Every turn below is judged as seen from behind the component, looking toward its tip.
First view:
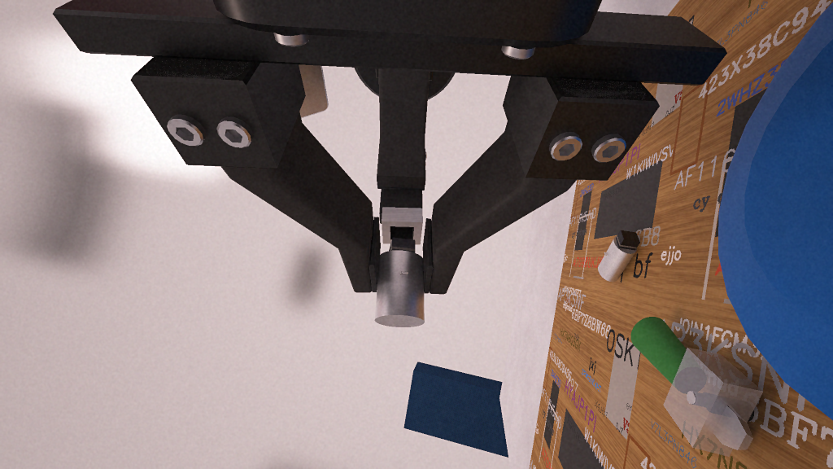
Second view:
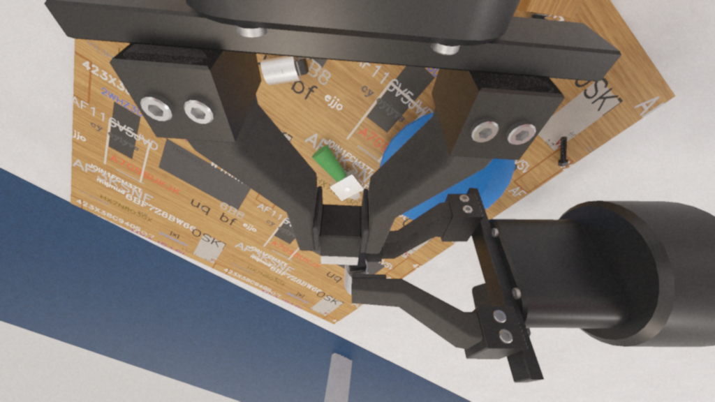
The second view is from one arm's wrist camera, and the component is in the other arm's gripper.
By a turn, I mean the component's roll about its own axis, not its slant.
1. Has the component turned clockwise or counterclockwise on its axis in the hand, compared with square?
Clockwise
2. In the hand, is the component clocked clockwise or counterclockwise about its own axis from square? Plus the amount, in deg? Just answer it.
10 degrees clockwise
